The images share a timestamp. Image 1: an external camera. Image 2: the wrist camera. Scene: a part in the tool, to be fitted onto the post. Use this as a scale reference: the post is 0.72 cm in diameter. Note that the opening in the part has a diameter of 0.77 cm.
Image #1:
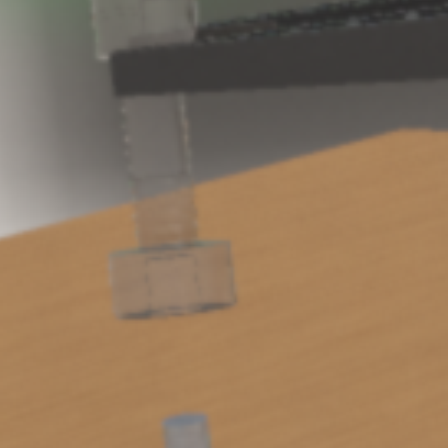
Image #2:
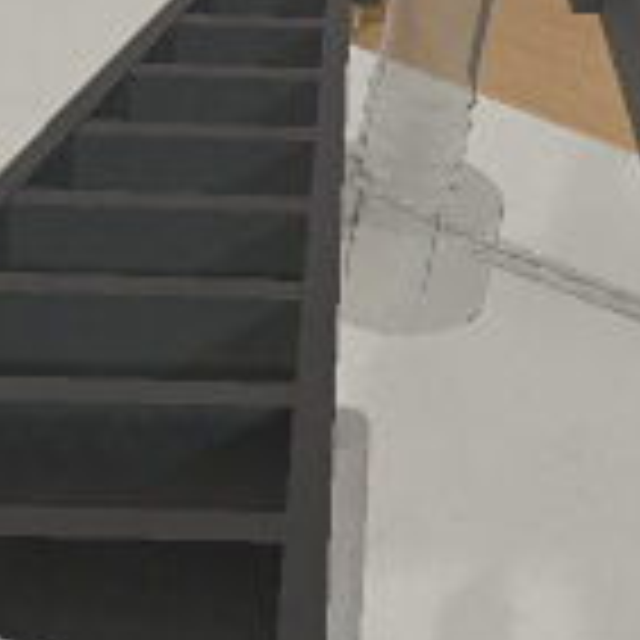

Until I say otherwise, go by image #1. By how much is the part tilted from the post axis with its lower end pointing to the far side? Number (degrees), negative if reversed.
-8
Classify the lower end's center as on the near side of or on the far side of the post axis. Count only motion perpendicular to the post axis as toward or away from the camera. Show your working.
Image #1: lower end at (175, 311), post at (184, 419)
Image #2: lower end at (384, 280), post at (333, 426)
Let g be the gap along the axis, d the offset away from image #1's camera, and s the offset to the right in image #1
s ≈ 0.9 mm
In image #1 it looks 16.8 mm out along the axis: 0.97 g + 0.25 d = 16.8
In image #2 it looks 4.3 mm across the axis (right is positive): 0.99 d + 0.15 s = 4.3
Solving: g = 16.2 mm, d = 4.2 mm
=> Far side
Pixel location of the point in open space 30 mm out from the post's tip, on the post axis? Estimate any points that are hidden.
(159, 229)
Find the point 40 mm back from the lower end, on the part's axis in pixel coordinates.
(146, 51)
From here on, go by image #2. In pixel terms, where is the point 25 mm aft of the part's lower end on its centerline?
(433, 35)
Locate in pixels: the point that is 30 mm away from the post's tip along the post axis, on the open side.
(343, 144)
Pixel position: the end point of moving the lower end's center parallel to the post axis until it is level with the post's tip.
(377, 428)
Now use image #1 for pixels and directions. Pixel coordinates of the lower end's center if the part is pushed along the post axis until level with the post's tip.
(189, 412)
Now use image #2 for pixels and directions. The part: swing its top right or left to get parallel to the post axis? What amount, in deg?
Left, 8°
